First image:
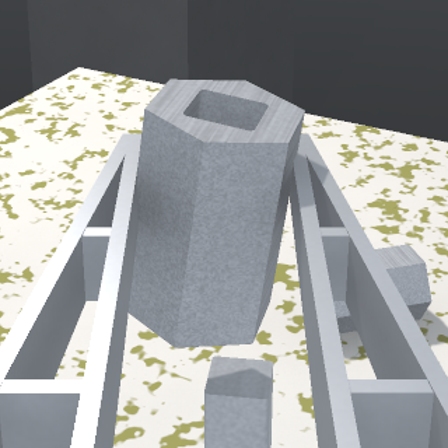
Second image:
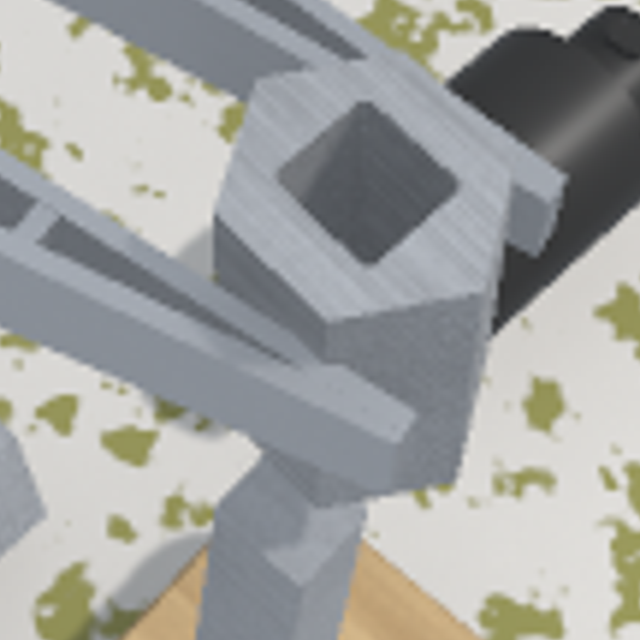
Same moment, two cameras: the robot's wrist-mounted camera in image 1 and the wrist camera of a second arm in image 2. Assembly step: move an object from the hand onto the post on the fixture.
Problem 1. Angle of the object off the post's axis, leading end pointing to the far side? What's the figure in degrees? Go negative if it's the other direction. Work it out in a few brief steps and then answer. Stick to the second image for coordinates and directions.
If it were straight, the object would be seen about 32° from end-on
It's seen about 25° from end-on
Its top leans 32 - 25 = 7° to the near side, so its leading end points to the far side
=> +7
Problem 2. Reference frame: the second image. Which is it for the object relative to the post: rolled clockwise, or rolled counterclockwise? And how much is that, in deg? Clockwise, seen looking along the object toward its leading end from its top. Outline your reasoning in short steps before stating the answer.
Across its leading end, its midline runs from (261, 288) to (449, 477)
Matched to the post, that would run from (251, 298) to (460, 465)
So it's rolled about 7° clockwise
=> clockwise, 7°
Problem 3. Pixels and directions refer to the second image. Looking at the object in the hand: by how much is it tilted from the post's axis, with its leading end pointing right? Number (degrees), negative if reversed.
+4
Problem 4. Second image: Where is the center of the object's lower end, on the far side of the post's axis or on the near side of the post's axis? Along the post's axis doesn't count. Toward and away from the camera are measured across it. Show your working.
The second image: leading end at (353, 379), post at (291, 509)
The first image: leading end at (196, 306), post at (239, 377)
Let g be the gap along the axis, d the offset away from the second image's camera, and s the offset to the right in the second image
s ≈ 2.8 mm
In the second image it looks 10.8 mm out along the axis: 0.48 g + 0.88 d - 0.01 s = 10.8
In the first image it looks 10.0 mm out along the axis: 0.8 g - 0.21 d + 0.56 s = 10.0
Solving: g = 12.0 mm, d = 5.7 mm
=> far side
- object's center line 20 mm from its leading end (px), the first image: (214, 187)
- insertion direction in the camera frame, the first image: [0.00, 0.92, 0.39]
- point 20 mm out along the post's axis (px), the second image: (316, 379)
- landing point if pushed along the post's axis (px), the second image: (336, 456)
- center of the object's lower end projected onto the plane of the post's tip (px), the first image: (197, 374)
